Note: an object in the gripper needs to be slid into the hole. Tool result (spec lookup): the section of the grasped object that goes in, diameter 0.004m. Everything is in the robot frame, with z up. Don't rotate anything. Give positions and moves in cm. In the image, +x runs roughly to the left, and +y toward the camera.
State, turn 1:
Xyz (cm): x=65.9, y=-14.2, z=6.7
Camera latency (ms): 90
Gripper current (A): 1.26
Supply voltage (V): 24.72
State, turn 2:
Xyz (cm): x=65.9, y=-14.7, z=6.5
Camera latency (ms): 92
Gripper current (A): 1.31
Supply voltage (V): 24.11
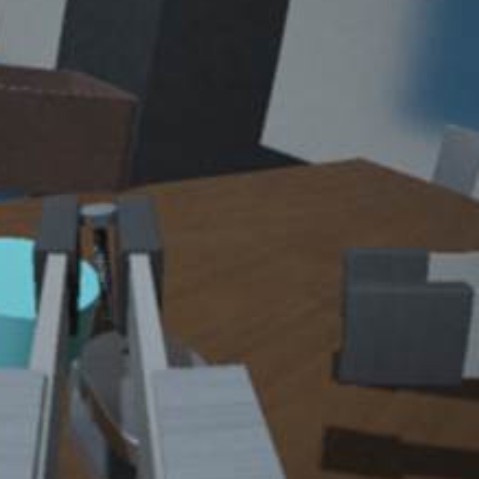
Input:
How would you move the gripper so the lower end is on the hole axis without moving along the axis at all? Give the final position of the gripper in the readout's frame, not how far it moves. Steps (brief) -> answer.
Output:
Now at x=65.9, y=-14.7, z=6.5
Move by x=-0.7, y=-0.9, z=0.0
x: 65.9 - 0.7 = 65.2
y: -14.7 - 0.9 = -15.6
z: 6.5 + 0.0 = 6.5
=> x=65.2, y=-15.6, z=6.5
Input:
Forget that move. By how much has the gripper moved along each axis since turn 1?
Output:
x=0.0, y=-0.5, z=-0.2
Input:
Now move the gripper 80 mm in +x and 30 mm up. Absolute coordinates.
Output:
x=73.9, y=-14.7, z=9.5
